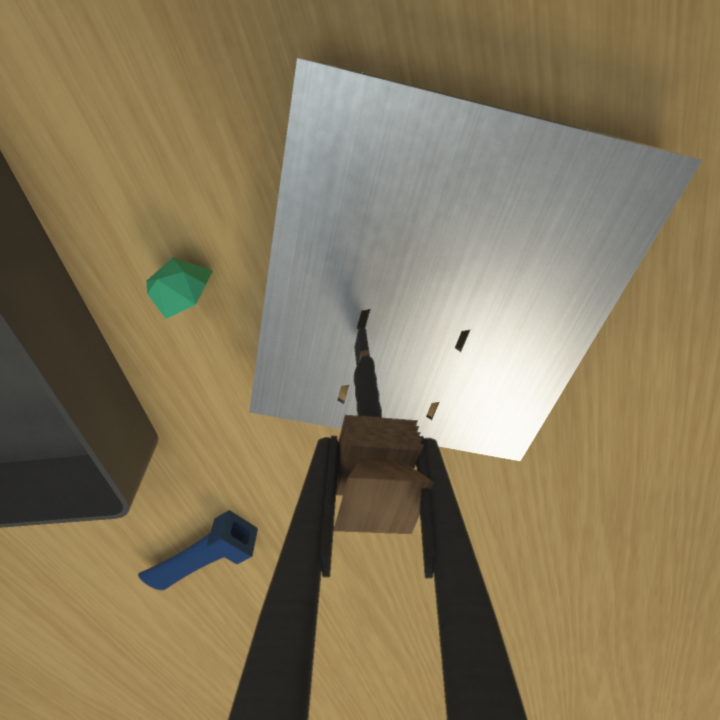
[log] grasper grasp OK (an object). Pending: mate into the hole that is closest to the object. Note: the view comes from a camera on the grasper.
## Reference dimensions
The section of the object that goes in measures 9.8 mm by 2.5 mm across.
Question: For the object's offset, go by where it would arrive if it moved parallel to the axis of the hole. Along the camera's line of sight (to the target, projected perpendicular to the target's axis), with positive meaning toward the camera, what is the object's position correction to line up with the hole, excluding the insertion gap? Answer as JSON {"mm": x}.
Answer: {"mm": 5}
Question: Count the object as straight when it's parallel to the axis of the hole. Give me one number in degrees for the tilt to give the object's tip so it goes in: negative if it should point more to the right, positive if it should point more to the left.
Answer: -6°
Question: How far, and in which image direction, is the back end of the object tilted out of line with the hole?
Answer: 6° to the right
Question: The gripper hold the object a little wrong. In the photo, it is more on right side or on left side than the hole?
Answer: Left side
